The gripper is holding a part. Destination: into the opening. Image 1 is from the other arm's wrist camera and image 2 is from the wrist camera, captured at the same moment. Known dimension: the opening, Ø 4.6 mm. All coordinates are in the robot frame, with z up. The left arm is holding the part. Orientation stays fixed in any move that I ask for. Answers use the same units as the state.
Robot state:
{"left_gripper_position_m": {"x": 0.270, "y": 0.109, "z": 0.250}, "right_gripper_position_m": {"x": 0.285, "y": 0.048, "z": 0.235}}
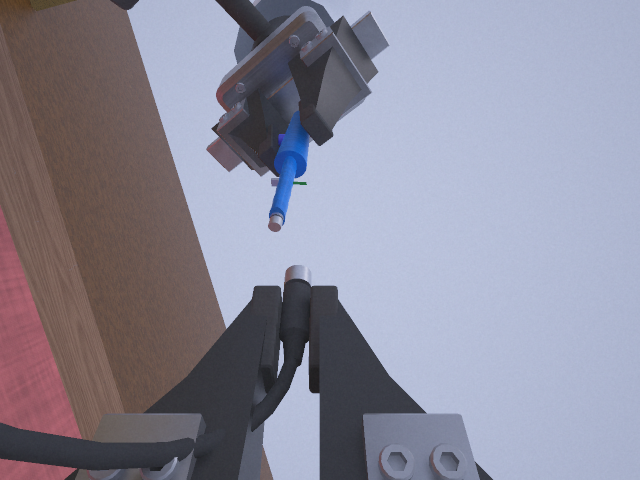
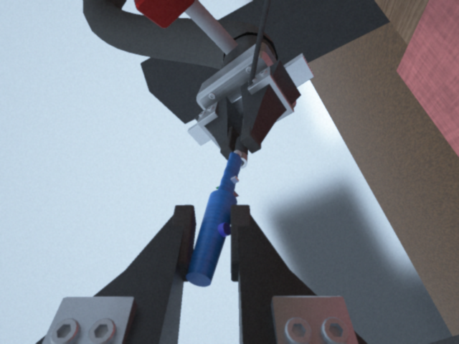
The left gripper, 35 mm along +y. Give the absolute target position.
{"x": 0.270, "y": 0.144, "z": 0.250}
